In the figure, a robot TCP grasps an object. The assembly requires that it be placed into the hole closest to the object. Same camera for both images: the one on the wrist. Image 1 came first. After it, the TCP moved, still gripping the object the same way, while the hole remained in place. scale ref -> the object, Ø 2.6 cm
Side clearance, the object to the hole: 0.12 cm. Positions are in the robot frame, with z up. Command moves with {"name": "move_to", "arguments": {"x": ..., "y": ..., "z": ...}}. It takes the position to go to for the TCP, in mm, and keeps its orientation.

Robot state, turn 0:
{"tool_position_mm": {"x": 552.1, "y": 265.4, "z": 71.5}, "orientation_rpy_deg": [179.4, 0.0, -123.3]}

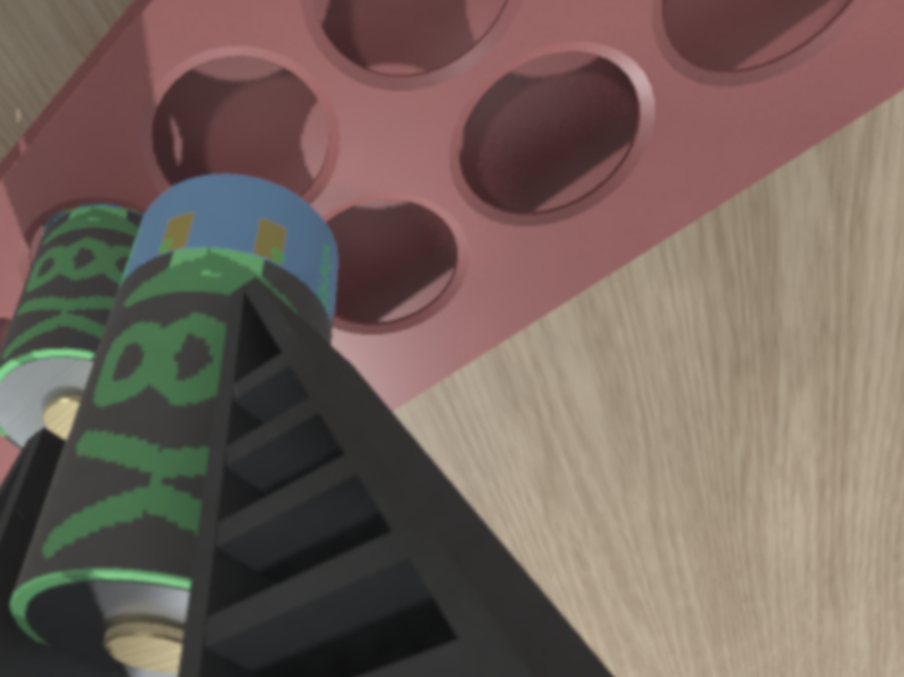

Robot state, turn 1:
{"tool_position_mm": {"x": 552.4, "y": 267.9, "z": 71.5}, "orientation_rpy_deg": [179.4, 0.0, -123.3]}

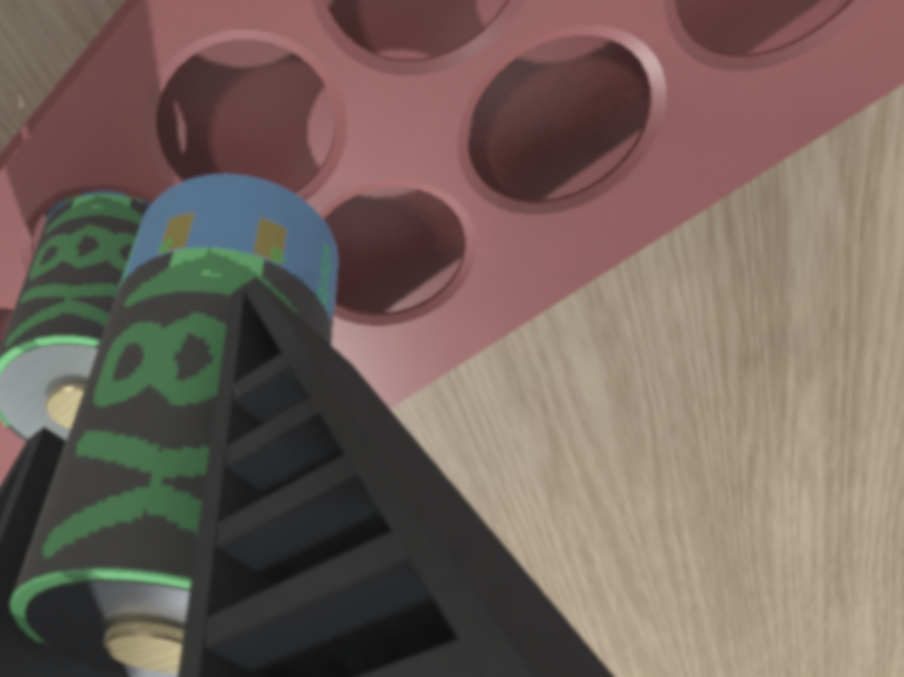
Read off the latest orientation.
[179.4, 0.0, -123.3]

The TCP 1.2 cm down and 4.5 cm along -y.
{"name": "move_to", "arguments": {"x": 552.4, "y": 222.9, "z": 59.5}}

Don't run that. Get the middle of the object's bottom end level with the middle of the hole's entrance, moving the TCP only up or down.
{"name": "move_to", "arguments": {"x": 552.4, "y": 267.9, "z": 41.2}}
